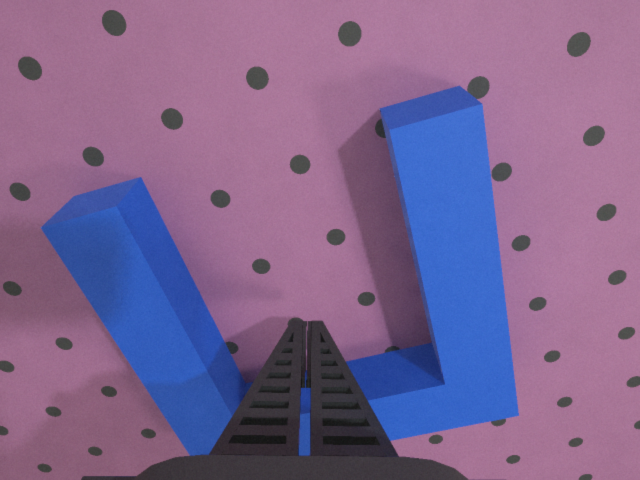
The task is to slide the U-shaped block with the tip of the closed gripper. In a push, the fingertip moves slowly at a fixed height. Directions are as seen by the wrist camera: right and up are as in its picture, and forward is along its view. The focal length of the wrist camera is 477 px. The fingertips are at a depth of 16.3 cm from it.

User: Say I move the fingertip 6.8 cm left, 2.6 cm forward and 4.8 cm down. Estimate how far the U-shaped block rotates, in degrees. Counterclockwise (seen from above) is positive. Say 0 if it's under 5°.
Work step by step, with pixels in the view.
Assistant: The push goes from (307, 325) to (137, 434).
In the view, it goes mostly left.
The center of mass is at (320, 337). Projected to the push's height, it's at (320, 345).
The push's line passes above the center of mass.
Pushing left, above the center of mass, turns it counterclockwise.
Answer: 9
